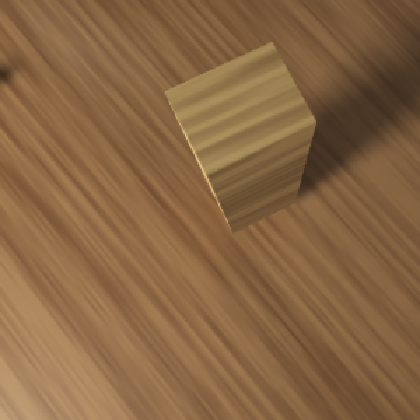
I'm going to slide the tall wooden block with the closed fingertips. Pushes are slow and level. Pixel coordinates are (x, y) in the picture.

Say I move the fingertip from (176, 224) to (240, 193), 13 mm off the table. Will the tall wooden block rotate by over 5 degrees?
No.
